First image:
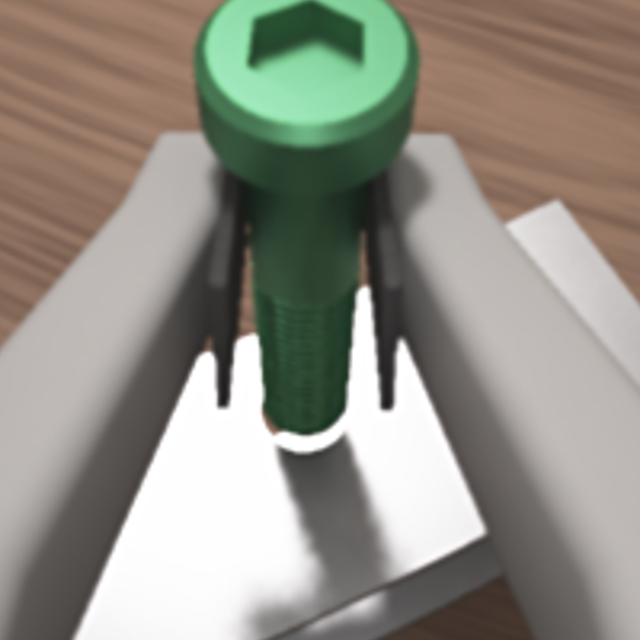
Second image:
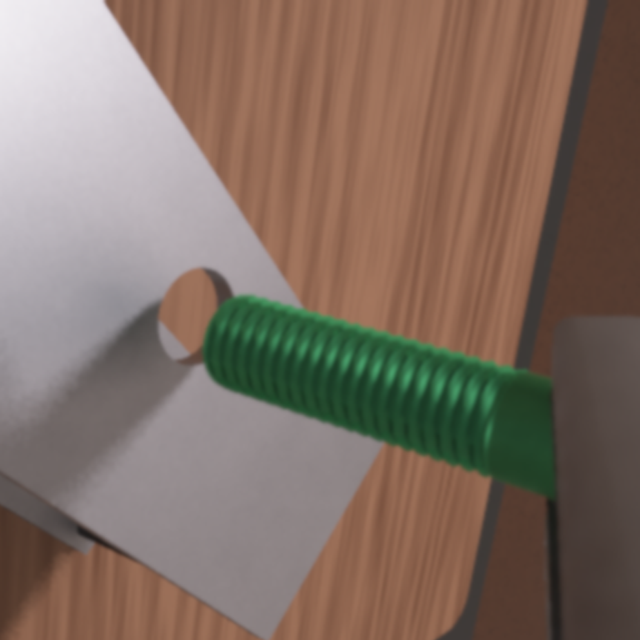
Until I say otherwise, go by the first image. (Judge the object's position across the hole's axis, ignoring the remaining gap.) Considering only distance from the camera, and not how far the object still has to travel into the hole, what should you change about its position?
Move it farther from the camera
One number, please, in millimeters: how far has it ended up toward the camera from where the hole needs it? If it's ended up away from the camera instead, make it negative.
+2.9 mm
